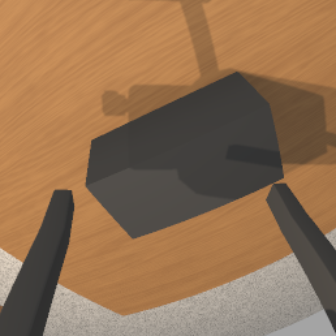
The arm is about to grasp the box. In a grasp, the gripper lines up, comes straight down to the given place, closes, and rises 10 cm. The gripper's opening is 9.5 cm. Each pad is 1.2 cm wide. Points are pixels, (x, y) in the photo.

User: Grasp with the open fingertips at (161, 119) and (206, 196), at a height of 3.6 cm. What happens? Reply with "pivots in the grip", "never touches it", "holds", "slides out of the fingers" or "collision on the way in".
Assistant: holds
